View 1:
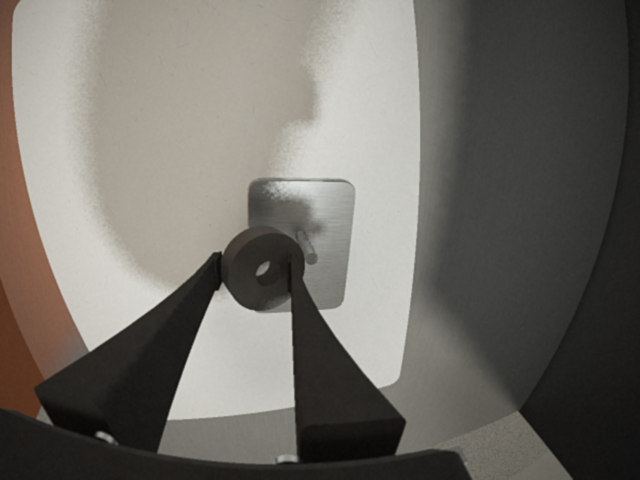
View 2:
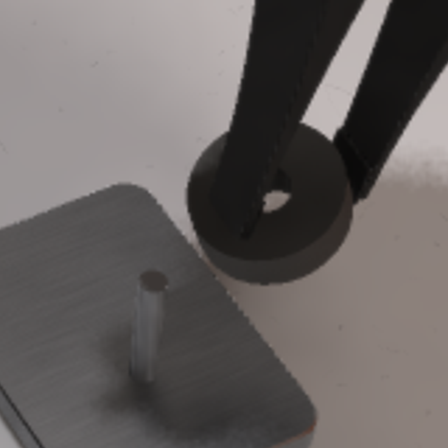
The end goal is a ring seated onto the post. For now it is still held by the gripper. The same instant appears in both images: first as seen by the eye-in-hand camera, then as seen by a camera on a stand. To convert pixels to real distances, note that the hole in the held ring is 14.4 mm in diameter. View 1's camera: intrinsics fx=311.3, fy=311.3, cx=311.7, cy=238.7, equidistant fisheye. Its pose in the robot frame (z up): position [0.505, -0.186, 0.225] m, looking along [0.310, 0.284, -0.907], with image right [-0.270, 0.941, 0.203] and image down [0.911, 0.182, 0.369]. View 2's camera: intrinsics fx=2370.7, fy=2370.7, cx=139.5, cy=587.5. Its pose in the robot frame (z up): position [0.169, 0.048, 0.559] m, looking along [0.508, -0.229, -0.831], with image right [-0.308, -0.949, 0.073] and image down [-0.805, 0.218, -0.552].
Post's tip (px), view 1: (311,259)
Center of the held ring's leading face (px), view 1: (258,263)
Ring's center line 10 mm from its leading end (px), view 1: (265,270)
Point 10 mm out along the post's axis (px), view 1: (315,266)
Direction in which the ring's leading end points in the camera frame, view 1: [-0.53, -0.31, 0.79]
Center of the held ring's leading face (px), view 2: (274,214)
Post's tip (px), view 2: (153,281)
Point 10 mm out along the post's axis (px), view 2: (155,257)
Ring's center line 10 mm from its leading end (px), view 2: (268,196)
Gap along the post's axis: 16.7 mm
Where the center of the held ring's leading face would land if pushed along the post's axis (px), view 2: (267,254)
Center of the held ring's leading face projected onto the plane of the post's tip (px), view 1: (256,251)

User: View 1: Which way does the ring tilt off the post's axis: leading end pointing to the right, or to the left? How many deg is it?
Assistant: 20° left

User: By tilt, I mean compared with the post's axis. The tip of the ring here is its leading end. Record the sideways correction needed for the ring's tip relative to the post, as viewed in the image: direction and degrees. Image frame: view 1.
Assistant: Right, 20°

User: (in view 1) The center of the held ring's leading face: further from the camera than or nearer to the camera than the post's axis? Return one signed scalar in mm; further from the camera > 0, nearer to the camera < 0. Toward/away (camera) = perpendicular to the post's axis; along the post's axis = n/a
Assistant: -15.5

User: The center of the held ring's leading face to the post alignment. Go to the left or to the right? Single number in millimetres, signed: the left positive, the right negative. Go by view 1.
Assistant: -31.4

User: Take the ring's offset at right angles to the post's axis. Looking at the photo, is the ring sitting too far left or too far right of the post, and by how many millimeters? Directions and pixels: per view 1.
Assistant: Too far left, 31.4 mm

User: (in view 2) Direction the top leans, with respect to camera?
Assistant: Toward the camera.

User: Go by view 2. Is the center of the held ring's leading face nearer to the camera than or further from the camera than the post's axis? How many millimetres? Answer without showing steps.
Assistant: 16.4 mm further

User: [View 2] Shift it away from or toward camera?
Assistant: Toward

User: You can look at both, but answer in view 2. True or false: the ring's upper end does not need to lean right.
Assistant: false

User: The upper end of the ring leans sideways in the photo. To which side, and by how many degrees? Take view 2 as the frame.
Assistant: Left, 15°
